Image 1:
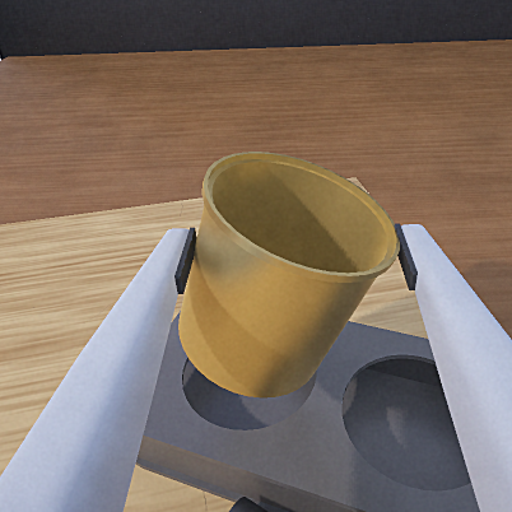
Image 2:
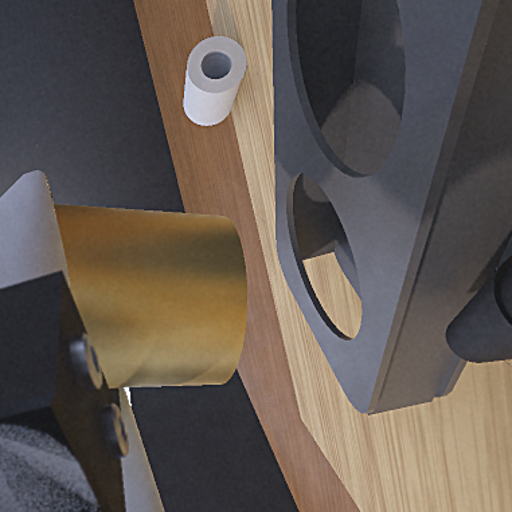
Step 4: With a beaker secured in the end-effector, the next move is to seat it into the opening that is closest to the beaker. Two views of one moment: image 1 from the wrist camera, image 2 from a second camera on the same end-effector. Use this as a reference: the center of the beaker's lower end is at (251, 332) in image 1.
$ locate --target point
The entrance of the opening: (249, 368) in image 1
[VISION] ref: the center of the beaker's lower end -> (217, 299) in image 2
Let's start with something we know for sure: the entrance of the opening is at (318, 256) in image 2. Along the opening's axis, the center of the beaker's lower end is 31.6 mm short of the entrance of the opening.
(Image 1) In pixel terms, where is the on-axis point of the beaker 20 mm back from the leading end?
(270, 286)

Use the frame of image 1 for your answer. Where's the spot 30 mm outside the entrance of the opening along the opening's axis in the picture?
(244, 307)

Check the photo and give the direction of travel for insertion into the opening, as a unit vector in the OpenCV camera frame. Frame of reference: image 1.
[0.03, 0.86, 0.52]

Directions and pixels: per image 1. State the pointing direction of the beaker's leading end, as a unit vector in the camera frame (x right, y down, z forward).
[-0.31, 0.81, 0.50]

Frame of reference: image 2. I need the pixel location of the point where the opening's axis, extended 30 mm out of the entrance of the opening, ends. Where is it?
(214, 285)

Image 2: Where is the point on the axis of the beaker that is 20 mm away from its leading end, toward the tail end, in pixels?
(143, 298)

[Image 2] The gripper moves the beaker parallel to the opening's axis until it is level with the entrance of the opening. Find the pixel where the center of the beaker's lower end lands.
(338, 267)

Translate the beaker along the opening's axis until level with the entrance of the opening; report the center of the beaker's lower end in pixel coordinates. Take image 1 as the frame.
(257, 398)

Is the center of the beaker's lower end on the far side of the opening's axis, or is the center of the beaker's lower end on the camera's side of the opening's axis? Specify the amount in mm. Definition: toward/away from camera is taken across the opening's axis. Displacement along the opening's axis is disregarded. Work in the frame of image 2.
12.5 mm to the camera's side

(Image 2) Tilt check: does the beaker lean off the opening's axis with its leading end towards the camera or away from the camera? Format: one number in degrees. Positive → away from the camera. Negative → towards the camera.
+11.8

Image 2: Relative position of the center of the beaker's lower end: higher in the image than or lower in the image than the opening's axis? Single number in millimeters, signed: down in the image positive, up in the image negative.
+4.1

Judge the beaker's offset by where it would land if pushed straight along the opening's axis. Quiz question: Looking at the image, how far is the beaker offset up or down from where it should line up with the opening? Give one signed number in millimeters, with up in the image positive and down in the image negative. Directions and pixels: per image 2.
-4.1 mm

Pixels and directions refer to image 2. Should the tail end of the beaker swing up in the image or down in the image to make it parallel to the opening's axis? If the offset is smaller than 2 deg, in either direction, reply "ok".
down

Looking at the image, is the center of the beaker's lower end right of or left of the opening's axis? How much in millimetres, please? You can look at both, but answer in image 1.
1.7 mm right

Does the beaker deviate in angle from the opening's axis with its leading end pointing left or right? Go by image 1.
left

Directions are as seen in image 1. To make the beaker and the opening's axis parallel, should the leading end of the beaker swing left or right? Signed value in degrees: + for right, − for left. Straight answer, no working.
+19.6
